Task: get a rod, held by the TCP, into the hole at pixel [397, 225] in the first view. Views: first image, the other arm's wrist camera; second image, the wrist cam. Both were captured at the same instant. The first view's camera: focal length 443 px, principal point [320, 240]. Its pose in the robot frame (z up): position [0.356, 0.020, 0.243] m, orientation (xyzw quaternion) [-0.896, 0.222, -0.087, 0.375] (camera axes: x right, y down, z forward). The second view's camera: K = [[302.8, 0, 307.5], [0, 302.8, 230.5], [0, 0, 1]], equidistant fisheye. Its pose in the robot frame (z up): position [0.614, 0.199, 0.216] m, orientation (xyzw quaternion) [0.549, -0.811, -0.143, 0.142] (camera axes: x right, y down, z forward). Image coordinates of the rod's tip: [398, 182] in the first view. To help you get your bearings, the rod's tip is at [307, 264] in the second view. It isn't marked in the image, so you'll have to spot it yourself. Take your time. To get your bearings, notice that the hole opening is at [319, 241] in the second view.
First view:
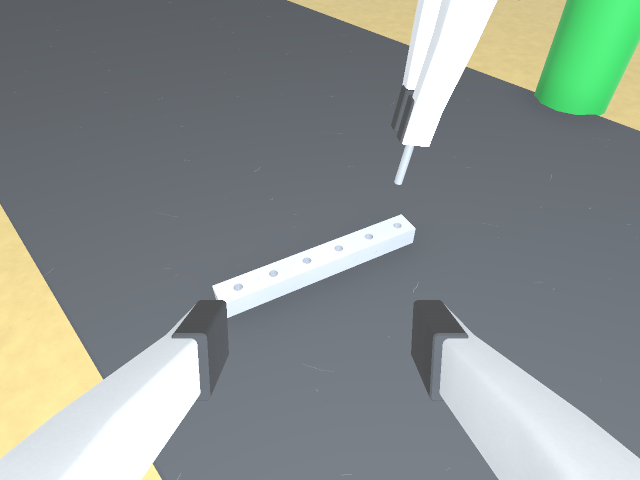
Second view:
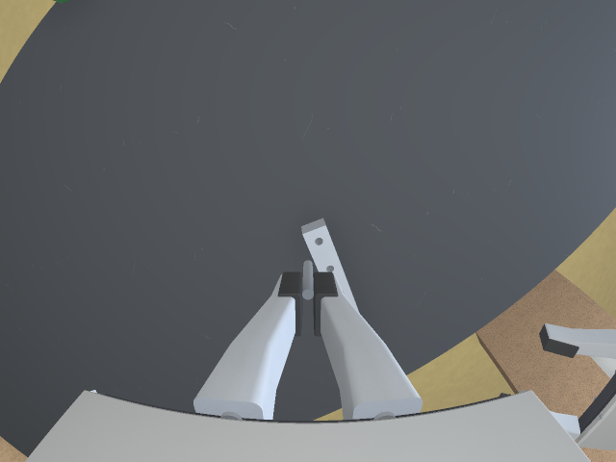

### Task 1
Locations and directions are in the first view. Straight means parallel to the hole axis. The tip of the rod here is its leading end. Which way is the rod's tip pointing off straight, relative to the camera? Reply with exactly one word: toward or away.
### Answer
toward
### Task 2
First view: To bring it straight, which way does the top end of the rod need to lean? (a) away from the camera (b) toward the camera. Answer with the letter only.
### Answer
b
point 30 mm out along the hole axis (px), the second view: [323, 260]
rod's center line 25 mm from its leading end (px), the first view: [407, 151]
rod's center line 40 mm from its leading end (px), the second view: [307, 289]
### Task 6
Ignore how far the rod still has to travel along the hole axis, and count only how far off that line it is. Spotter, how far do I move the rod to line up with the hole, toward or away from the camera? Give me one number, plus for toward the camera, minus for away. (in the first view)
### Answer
+9.7 mm
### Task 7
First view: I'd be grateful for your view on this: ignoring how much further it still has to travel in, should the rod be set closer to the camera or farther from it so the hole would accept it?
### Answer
closer
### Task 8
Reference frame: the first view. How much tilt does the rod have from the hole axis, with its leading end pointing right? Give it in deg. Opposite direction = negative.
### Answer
-8
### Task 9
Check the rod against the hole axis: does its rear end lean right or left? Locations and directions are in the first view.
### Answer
right
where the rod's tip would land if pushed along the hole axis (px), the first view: [393, 216]
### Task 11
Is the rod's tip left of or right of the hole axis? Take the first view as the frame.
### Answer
left
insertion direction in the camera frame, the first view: [0.01, 0.71, 0.70]
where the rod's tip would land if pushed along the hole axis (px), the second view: [304, 242]
